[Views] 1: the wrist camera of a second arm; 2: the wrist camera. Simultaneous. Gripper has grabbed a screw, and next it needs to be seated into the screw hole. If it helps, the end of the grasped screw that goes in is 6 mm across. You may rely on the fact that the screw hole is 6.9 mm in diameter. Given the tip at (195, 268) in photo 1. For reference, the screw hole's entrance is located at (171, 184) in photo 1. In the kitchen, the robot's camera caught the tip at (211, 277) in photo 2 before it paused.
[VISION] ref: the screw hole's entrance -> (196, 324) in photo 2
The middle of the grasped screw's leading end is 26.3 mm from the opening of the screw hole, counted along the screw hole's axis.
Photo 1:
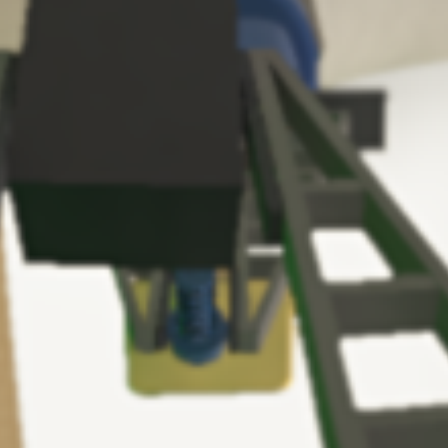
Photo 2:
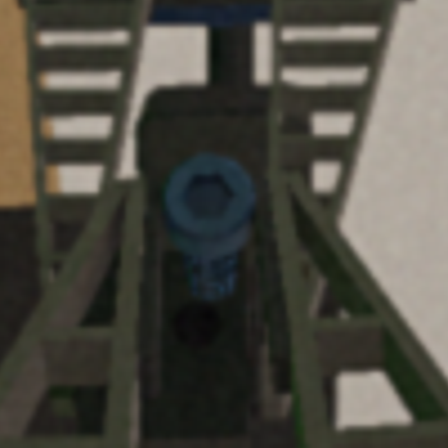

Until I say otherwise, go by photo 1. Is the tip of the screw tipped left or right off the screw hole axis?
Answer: Left
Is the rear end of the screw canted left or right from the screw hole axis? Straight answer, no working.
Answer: Right
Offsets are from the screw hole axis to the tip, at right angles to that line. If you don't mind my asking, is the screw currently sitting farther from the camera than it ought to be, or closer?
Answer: farther
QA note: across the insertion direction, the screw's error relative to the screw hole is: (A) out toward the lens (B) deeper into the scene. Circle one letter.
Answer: B
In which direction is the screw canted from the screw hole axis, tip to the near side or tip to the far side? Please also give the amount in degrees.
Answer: 3.4° to the near side
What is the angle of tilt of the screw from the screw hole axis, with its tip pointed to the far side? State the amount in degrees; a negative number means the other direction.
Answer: -3.4
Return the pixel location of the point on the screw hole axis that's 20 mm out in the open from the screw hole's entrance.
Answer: (169, 265)
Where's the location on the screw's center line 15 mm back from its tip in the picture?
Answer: (196, 310)
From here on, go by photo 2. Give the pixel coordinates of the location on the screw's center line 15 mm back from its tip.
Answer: (209, 236)
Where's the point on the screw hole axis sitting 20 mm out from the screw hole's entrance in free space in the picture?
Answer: (185, 274)
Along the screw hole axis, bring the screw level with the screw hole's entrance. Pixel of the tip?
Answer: (222, 343)
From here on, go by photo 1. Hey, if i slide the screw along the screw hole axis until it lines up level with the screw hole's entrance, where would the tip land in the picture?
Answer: (201, 163)
